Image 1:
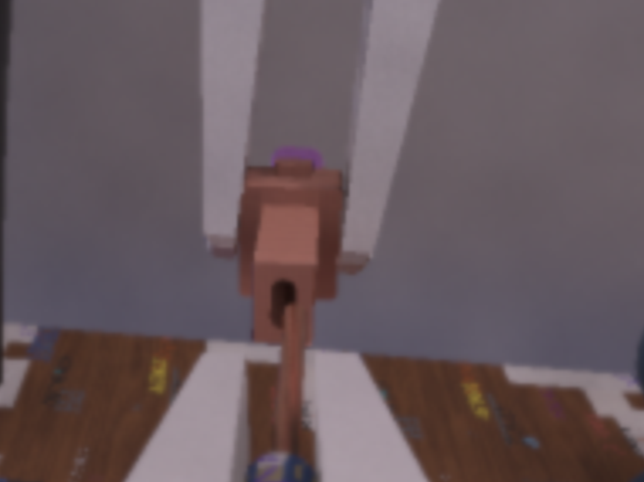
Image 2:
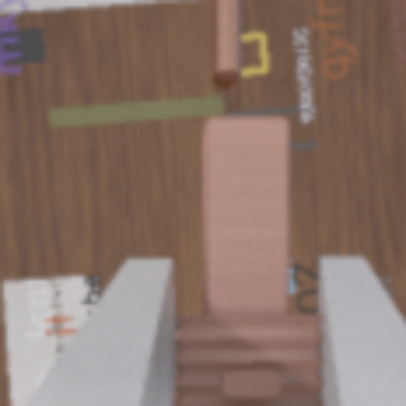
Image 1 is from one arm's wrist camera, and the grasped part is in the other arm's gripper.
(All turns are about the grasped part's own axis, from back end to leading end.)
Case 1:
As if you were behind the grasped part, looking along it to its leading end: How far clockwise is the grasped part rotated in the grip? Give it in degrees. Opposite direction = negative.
5
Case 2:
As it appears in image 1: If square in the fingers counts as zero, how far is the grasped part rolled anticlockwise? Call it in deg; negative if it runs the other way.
5
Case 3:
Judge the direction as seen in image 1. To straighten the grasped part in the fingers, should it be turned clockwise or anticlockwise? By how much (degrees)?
5° clockwise
